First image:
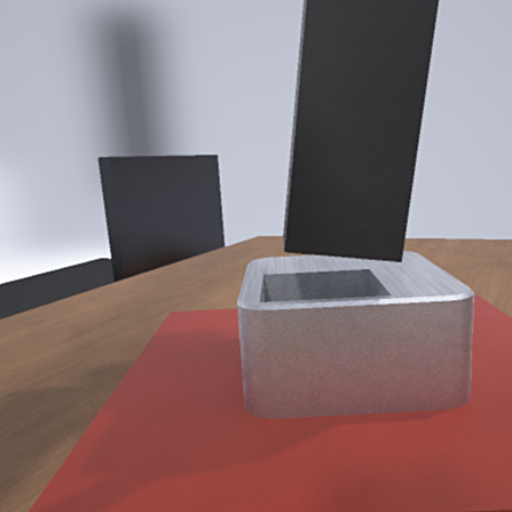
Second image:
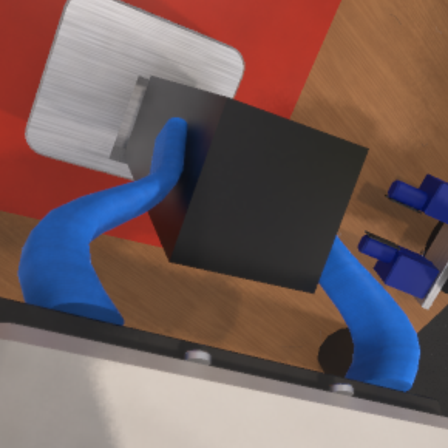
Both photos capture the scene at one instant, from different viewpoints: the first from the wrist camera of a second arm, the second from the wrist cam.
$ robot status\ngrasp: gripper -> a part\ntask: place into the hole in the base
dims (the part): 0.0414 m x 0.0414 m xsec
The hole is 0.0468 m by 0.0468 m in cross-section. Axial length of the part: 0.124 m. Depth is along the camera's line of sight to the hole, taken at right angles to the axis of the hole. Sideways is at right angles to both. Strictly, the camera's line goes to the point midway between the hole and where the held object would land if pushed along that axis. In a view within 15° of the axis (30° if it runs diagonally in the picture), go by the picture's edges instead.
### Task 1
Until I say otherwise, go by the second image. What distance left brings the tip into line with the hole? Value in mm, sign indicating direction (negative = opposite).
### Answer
5.7
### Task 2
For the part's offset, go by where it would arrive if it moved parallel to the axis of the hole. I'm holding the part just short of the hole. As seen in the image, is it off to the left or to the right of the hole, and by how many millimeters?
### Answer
To the right, 5.7 mm
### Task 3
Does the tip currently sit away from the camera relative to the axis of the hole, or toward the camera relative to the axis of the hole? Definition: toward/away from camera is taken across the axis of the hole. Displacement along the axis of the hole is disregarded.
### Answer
Toward
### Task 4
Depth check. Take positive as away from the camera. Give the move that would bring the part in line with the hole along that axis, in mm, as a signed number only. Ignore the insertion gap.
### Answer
+3.7
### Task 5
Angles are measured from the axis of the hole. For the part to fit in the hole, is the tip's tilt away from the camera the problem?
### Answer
Yes
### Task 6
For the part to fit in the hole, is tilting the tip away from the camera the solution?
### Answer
No
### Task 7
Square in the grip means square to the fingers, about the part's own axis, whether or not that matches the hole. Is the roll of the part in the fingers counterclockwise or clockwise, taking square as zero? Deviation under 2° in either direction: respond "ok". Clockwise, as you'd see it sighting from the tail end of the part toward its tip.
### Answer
Counterclockwise
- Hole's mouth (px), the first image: [320, 283]
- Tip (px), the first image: [336, 248]
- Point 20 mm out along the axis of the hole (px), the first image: [318, 233]
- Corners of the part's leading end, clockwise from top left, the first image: [283, 236], [379, 244], [401, 262], [284, 252]
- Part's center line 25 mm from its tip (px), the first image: [344, 182]
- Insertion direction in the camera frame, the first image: [0.05, 0.97, 0.24]
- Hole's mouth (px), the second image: [166, 131]
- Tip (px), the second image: [176, 128]
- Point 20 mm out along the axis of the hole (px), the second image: [171, 143]
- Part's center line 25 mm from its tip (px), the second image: [187, 136]
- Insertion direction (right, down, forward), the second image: [-0.25, -0.30, 0.92]
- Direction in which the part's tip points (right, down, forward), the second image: [-0.30, -0.17, 0.94]
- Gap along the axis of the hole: 14.2 mm
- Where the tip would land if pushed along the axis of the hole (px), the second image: [172, 121]
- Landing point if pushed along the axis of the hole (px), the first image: [337, 283]
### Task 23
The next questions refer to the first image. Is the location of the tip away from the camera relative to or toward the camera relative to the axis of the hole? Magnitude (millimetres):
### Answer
0.7 mm toward
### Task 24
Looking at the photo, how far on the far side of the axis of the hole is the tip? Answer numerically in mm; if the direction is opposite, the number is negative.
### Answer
-0.7
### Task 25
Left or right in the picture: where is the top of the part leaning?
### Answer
Right
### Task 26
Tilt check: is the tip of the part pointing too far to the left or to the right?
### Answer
left
